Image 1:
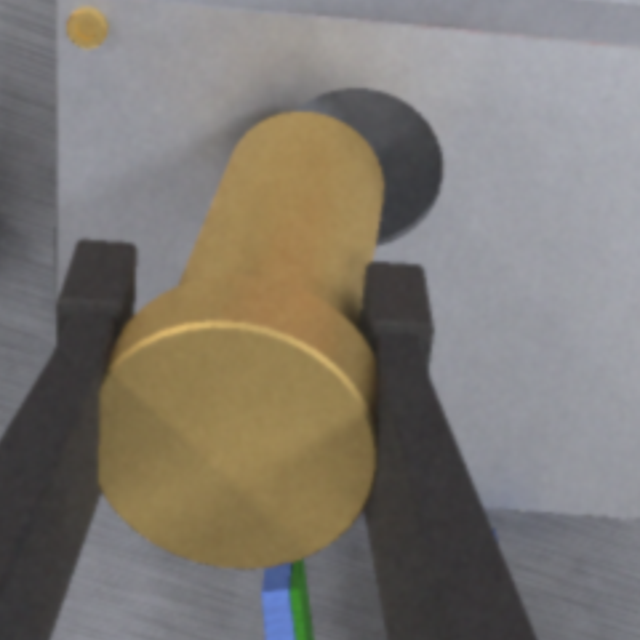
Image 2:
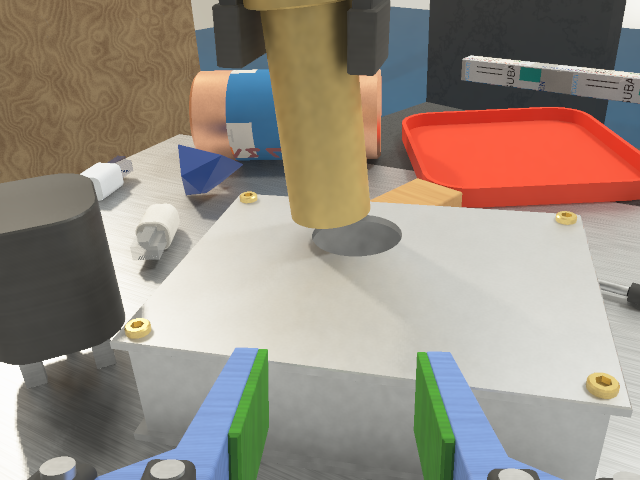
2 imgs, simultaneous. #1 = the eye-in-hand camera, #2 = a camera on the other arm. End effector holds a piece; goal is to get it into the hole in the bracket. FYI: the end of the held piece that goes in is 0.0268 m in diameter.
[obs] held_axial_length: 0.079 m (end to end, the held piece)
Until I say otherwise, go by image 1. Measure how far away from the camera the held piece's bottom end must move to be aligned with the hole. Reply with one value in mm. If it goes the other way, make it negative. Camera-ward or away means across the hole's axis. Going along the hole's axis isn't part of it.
0.1
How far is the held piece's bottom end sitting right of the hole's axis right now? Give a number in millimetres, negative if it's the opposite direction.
-8.7
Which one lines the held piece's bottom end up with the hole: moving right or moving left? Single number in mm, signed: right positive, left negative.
8.7
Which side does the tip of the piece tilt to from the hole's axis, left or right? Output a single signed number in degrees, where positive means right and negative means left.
4.1
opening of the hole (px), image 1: (356, 170)
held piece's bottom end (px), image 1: (304, 185)
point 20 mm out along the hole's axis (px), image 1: (355, 219)
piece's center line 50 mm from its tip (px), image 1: (264, 331)
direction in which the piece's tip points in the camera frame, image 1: [0.07, -0.44, 0.90]
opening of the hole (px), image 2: (356, 234)
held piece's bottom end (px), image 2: (330, 210)
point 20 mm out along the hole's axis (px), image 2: (355, 179)
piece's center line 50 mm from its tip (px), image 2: (312, 59)
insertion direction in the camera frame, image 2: [0.04, 0.88, 0.48]
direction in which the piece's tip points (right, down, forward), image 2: [0.11, 0.88, 0.46]
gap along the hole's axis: 8.2 mm
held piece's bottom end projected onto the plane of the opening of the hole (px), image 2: (331, 232)
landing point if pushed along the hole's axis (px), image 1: (306, 166)
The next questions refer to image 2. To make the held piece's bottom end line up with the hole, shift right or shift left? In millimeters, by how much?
right, 8.5 mm
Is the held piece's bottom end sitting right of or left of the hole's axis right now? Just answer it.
left
